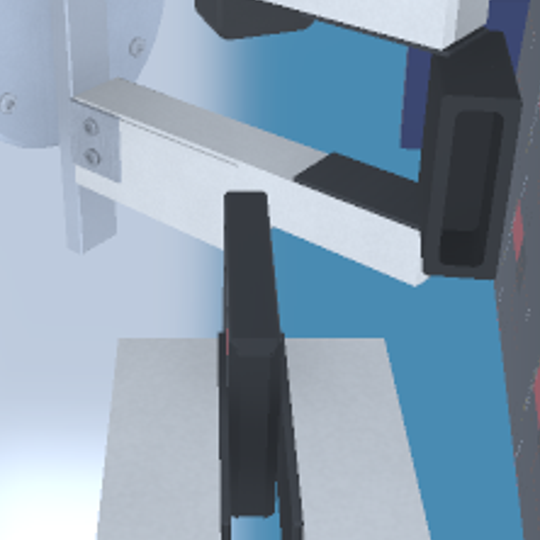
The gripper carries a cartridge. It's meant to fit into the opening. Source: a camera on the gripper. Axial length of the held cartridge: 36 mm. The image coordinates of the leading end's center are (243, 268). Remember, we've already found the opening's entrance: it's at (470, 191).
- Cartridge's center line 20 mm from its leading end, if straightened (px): (227, 352)

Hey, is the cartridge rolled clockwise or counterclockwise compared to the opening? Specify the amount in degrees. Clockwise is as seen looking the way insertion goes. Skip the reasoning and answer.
0°
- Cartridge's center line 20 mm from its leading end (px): (248, 354)
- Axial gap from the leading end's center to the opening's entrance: 28.4 mm
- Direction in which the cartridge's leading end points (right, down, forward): [0.01, -0.48, 0.88]

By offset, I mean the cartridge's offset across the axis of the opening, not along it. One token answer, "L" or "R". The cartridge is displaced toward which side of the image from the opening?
L

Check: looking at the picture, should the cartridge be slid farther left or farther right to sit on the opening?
Farther right

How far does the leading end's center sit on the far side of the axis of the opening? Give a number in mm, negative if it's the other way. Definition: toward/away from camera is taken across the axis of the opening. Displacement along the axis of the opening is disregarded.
-2.1

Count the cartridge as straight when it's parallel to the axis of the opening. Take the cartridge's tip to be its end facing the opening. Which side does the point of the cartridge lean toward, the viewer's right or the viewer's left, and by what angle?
The viewer's left, 8°

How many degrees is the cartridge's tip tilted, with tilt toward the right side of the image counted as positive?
-8°
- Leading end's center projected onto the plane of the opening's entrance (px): (261, 175)
